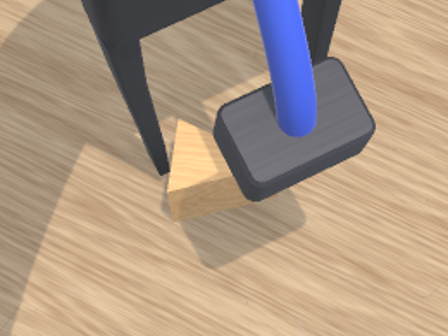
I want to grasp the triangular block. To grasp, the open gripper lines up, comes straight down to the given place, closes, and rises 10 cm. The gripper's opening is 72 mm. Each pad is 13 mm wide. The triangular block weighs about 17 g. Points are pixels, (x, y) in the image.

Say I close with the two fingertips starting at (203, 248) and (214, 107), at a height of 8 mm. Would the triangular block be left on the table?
No
